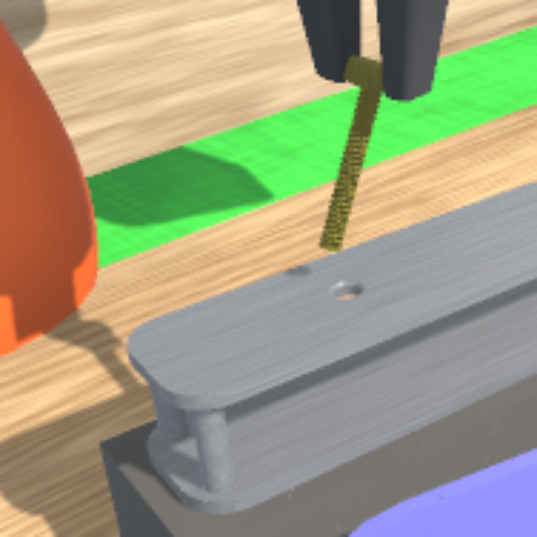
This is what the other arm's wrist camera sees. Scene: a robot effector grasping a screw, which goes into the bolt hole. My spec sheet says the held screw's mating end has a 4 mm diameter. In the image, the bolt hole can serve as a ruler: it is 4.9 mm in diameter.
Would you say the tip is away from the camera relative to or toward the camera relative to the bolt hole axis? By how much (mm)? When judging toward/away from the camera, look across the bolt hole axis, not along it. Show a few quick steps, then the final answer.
Tip at (329, 247), bolt hole at (346, 289)
Gap along the axis ≈ 7.0 mm
Pushed straight in, it lands at (333, 283)
Its miss has a component of 7.0 px away from the camera
Scale that way ≈ 2.8 px/mm
Offset = 7.0 / 2.8 = 2.5 mm
Final answer: Away, 2.5 mm

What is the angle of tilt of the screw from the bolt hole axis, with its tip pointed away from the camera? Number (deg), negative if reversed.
-9

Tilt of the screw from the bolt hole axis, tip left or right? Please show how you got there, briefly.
Tip at (329, 247)
30 mm back along its center line: (374, 76)
If it were straight, that would be at (311, 78)
The difference has a component of 63.6 px right
At about 6.28 px/mm, that's 63.6 / 6.28 = 10.1 mm
Its top leans asin(10.1 / 30) = 20° that way, so its tip points left
Final answer: Left
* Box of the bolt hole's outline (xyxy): [332, 282, 361, 296]
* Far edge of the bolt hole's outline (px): (346, 282)
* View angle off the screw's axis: 73 degrees
